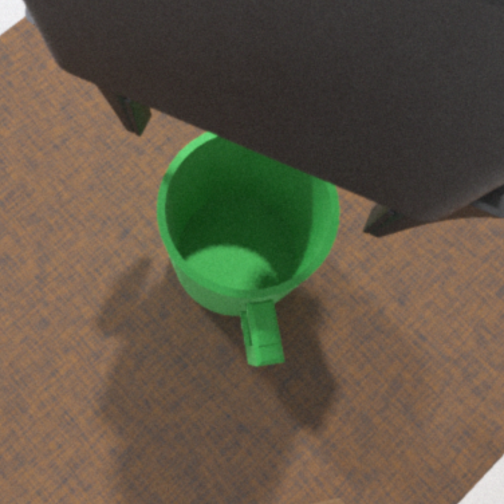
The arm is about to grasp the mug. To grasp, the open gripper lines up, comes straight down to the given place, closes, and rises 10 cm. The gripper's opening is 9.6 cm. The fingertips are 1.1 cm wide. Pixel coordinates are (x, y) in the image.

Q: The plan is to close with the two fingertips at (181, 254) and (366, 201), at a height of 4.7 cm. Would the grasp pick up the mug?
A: No
